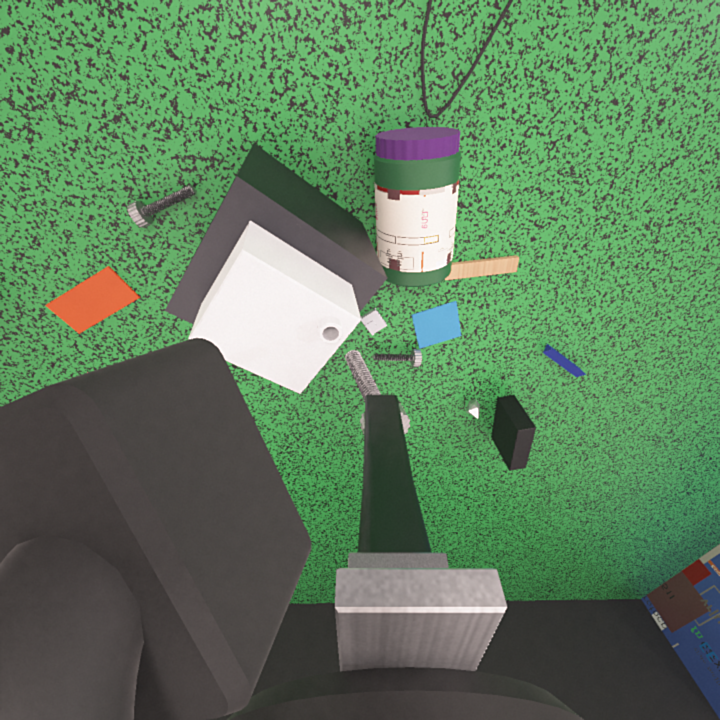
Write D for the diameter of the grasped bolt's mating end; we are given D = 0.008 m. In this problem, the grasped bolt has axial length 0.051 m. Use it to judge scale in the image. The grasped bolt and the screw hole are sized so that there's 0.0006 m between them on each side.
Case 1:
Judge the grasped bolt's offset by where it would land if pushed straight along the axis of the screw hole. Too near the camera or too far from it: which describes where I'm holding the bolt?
Too far from it.
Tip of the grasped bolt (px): (352, 356)
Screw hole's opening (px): (330, 333)
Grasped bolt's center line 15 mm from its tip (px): (361, 374)
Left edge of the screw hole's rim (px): (322, 335)
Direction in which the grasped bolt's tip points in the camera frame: [-0.29, -0.58, 0.76]
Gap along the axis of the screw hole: 21 mm
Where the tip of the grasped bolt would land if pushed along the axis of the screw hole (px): (347, 332)
